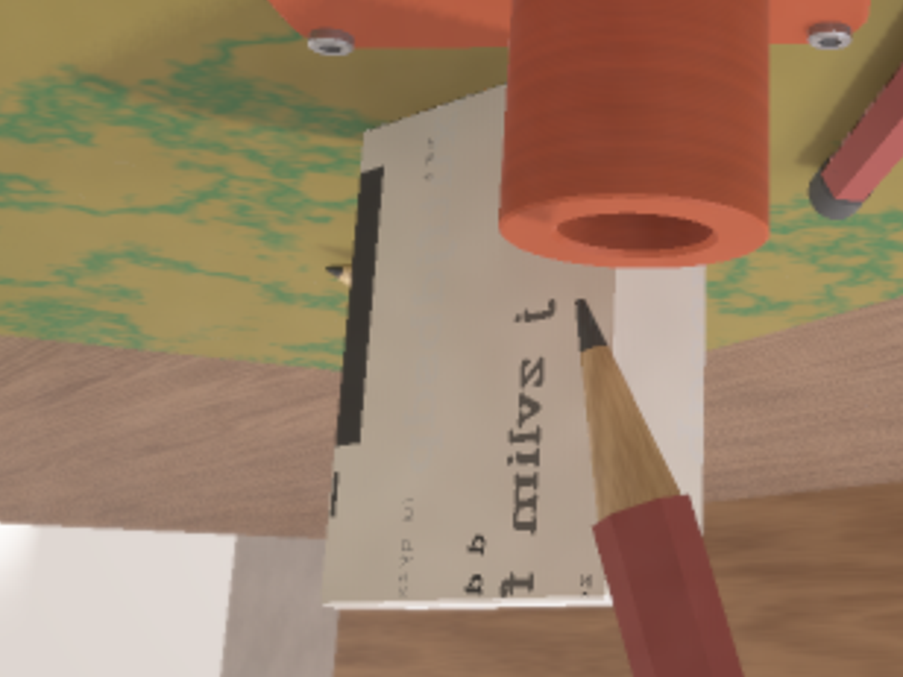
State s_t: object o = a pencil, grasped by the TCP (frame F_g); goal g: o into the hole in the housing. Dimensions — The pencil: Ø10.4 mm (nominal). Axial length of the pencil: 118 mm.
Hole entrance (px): [634, 236]
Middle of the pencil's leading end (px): [579, 300]
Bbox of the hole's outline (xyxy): [556, 215, 712, 256]
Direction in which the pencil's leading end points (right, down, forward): [-0.31, -0.90, 0.31]
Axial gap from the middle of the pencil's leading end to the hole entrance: 7.9 mm
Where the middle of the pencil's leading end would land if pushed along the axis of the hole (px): [582, 229]
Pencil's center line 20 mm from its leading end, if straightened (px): [571, 491]
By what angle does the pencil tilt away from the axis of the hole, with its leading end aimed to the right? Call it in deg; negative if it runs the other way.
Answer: -18
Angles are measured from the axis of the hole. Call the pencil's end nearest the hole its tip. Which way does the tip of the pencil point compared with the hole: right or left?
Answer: Left
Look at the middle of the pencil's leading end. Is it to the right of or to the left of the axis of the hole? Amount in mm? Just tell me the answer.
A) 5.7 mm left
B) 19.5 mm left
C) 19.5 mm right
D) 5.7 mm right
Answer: A
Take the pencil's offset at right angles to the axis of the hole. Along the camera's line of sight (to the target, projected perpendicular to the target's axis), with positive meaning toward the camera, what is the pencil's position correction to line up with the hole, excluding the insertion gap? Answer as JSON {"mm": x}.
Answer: {"mm": -2.5}
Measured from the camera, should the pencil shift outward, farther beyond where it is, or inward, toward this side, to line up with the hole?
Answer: Outward
